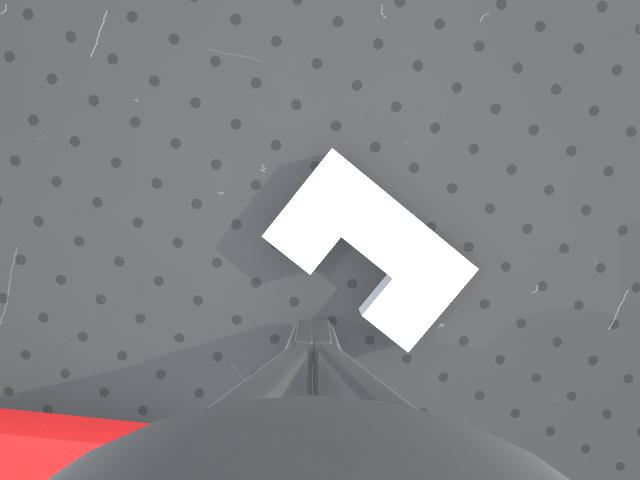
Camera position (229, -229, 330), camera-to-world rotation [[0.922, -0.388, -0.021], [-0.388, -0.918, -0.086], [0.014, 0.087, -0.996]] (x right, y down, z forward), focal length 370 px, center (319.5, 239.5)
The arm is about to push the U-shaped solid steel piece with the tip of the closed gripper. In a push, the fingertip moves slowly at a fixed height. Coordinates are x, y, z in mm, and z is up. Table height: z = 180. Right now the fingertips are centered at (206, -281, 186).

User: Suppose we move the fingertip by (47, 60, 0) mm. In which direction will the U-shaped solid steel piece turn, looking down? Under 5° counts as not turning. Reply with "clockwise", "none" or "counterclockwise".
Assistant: clockwise
